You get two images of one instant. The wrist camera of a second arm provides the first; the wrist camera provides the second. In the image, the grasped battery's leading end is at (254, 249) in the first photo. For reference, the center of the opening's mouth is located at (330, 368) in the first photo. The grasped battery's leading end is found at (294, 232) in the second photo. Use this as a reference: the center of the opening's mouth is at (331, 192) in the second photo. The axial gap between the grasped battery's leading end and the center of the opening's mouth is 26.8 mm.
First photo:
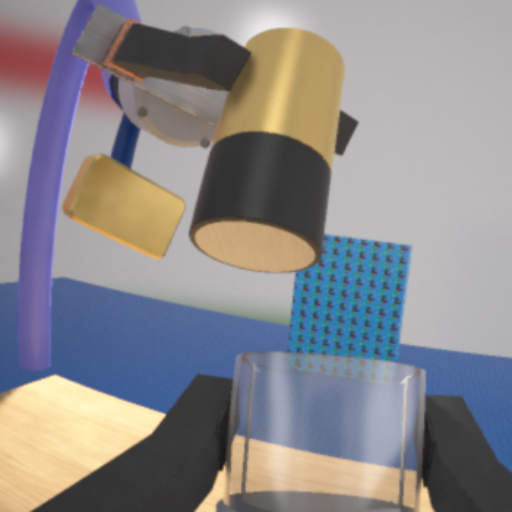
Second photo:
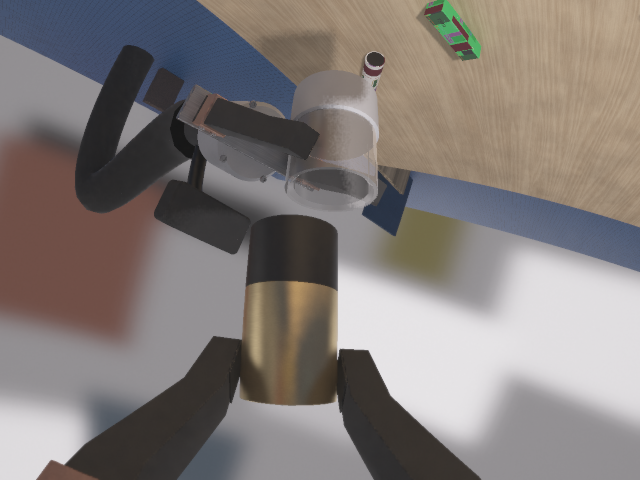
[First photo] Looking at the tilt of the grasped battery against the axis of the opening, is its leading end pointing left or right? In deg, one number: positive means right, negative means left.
-1

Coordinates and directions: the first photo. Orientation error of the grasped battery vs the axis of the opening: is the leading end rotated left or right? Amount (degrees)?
Left, 1 deg

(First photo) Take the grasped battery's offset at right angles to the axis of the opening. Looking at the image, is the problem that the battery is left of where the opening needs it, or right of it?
It's left of it.

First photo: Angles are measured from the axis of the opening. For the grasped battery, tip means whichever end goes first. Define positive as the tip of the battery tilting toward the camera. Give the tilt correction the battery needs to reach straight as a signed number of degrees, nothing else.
-3

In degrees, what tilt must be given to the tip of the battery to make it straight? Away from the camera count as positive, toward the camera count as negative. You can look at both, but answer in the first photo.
+3°
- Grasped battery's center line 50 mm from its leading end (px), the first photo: (285, 93)
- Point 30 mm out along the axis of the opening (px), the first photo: (340, 243)
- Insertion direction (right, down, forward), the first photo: [-0.05, 0.92, -0.39]
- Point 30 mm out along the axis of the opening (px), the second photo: (327, 255)
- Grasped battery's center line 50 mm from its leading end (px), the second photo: (288, 368)
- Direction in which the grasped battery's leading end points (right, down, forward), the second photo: [0.02, -0.93, 0.37]
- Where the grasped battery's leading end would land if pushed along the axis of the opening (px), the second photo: (300, 172)
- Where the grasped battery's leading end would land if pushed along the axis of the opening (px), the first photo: (239, 359)
